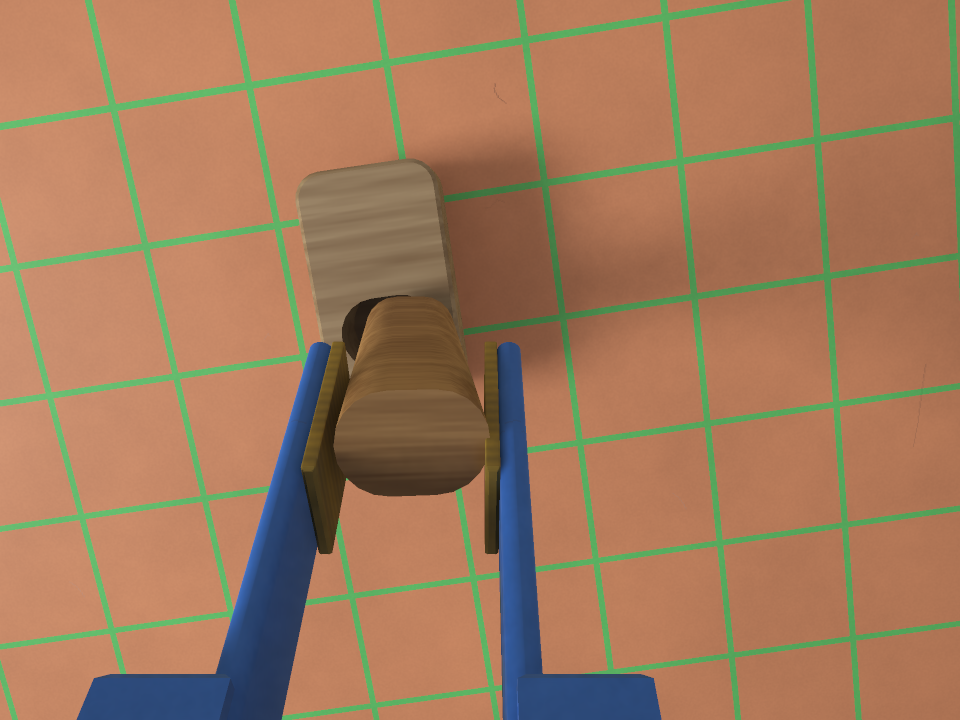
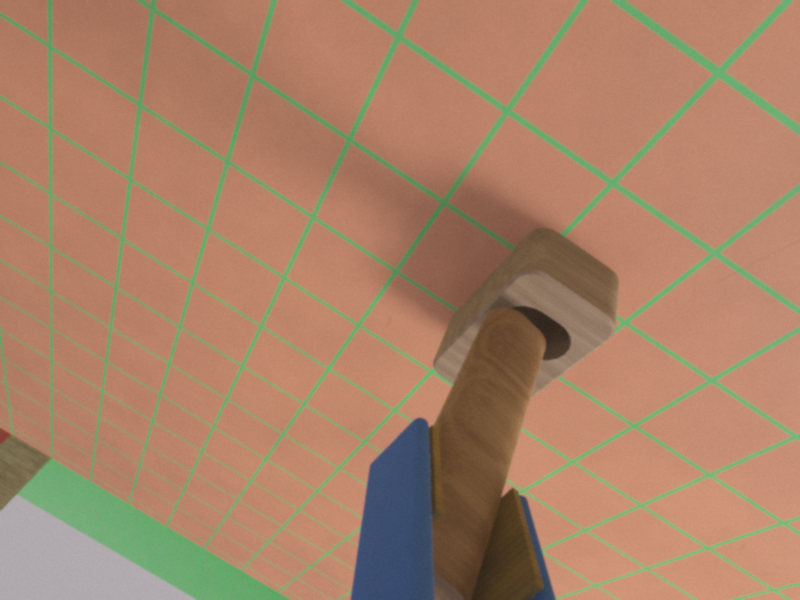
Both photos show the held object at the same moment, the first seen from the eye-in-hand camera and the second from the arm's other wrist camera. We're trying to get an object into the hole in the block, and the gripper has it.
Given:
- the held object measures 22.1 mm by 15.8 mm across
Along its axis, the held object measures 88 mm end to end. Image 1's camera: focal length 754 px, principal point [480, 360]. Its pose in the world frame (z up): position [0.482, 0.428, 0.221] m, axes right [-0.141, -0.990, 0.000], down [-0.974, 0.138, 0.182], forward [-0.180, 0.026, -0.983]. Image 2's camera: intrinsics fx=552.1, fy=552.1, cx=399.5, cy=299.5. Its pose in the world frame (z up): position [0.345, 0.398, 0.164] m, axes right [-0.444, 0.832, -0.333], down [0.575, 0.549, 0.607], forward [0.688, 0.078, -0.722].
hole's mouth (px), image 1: [389, 332]
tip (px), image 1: [410, 327]
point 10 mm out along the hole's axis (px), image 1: [385, 338]
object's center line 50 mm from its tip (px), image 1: [411, 376]
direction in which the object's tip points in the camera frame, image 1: [-0.09, -0.23, 0.97]
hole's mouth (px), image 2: [533, 334]
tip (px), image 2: [513, 334]
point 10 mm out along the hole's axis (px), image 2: [528, 354]
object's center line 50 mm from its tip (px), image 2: [471, 447]
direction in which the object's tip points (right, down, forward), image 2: [0.38, -0.52, 0.77]
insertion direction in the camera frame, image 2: [0.33, -0.61, 0.72]
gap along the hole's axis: 0.0044 m
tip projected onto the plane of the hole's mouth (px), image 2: [516, 326]
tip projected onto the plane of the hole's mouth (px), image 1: [411, 325]

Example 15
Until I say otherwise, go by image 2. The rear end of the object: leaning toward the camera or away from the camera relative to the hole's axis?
toward

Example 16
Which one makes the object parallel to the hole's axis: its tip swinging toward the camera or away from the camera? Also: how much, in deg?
toward, 5 degrees

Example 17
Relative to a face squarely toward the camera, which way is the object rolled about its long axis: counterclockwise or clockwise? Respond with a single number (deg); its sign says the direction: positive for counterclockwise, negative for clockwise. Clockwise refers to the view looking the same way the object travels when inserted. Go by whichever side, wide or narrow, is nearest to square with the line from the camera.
-28

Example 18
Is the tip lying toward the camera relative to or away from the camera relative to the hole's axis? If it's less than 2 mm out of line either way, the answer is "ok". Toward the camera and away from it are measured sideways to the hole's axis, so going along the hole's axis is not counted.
ok

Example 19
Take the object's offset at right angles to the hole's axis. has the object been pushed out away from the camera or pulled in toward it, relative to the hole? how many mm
pulled in toward the camera, 1.5 mm

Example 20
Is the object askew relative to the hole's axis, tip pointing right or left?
right

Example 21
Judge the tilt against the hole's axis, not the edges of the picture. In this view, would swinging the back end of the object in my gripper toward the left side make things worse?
Yes

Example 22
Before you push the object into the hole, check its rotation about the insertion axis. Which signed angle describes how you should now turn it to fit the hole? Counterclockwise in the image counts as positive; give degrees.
+8°

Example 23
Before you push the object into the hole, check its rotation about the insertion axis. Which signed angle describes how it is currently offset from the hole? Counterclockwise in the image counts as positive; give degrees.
-8°

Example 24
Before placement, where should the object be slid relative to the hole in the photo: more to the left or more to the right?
It should be slid more to the right.

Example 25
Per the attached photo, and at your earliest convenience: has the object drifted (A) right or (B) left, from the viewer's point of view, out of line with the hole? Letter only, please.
B
